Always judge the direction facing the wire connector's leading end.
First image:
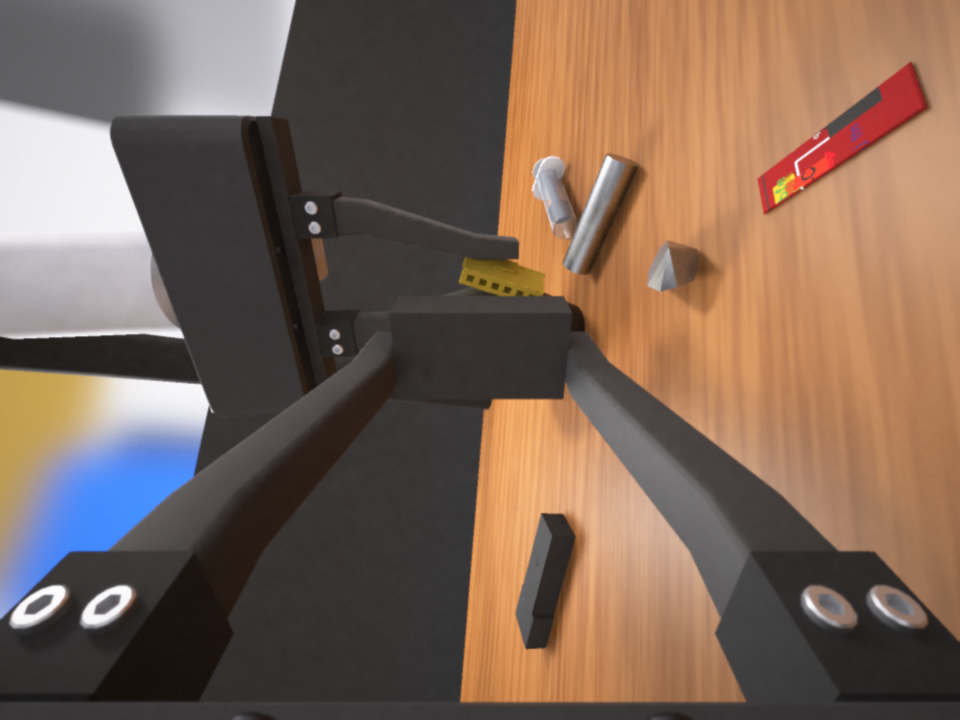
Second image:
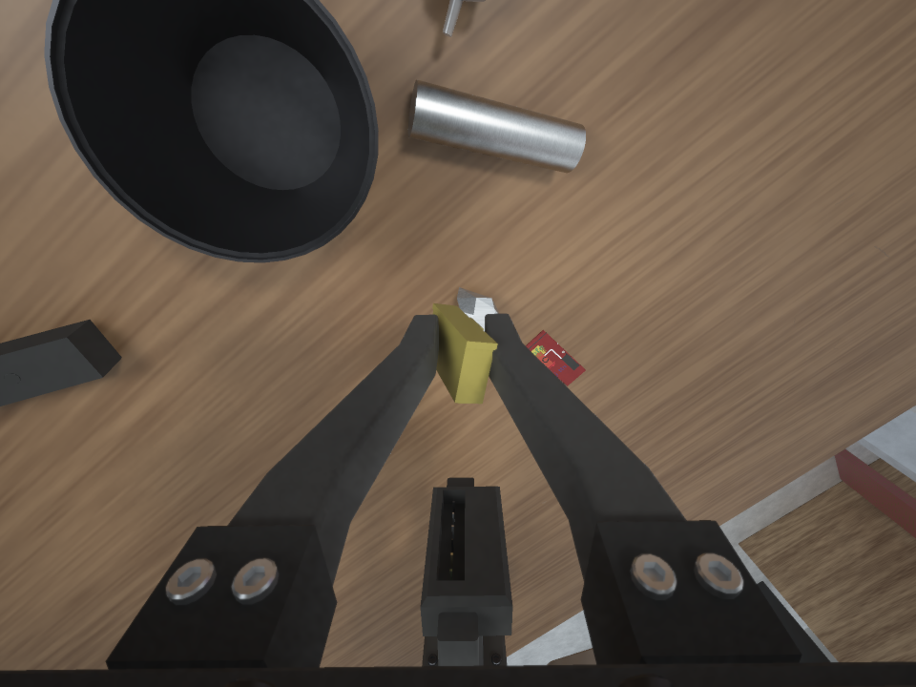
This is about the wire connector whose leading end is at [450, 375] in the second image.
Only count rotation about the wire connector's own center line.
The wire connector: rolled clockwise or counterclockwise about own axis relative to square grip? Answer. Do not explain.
clockwise
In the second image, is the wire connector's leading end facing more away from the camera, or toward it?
away
